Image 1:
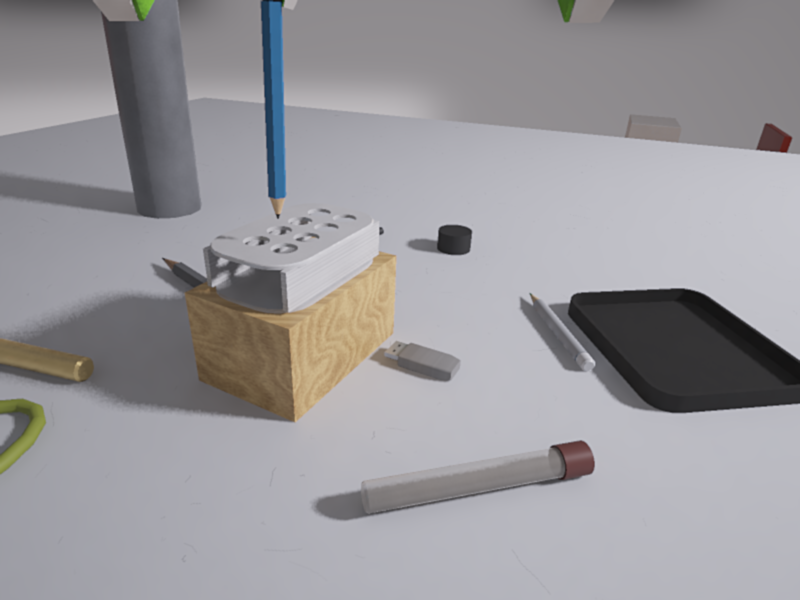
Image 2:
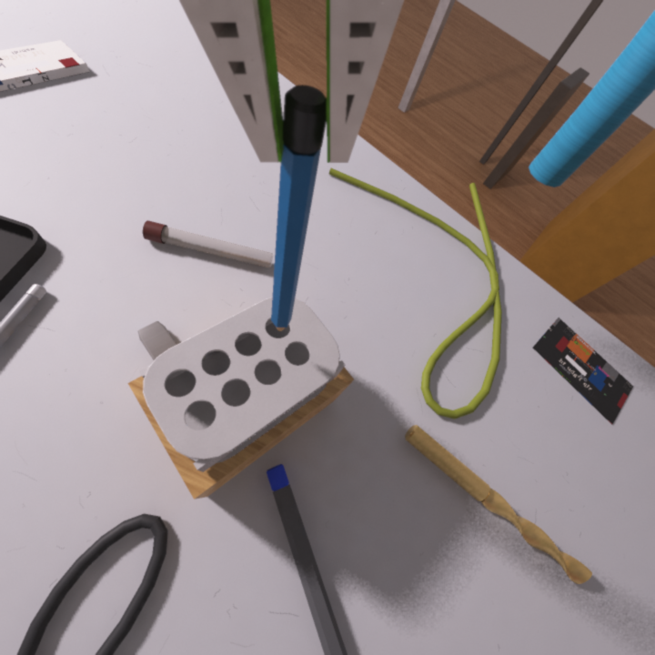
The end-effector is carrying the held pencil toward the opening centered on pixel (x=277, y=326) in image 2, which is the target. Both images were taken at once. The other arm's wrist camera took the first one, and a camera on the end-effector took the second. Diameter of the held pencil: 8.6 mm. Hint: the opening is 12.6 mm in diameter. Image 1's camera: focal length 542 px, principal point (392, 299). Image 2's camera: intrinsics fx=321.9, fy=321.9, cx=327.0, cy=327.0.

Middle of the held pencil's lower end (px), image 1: (278, 218)
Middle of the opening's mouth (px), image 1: (284, 248)
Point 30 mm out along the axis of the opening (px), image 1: (280, 184)
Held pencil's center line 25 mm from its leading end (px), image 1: (276, 165)
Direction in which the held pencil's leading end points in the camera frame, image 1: [-0.07, 0.88, 0.47]
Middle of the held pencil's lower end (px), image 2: (279, 331)
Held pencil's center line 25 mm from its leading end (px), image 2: (283, 302)
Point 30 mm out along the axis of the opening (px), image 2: (283, 295)
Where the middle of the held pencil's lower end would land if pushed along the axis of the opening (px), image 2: (277, 341)
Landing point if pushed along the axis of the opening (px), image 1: (279, 242)
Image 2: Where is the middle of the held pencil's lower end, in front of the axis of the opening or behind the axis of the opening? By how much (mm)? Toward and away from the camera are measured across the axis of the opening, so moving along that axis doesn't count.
7.9 mm in front
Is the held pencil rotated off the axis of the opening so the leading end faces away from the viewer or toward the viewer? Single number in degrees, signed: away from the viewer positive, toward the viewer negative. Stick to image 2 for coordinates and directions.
-1
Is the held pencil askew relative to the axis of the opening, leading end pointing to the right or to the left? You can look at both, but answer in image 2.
Right
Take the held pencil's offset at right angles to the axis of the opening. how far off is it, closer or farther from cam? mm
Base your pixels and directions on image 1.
farther, 7.7 mm
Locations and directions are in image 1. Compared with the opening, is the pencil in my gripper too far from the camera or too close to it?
It's too far from the camera.
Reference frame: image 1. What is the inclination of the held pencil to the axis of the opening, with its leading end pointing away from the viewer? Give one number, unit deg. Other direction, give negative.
1
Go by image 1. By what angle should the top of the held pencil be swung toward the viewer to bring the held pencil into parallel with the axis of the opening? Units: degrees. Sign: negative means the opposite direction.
-1
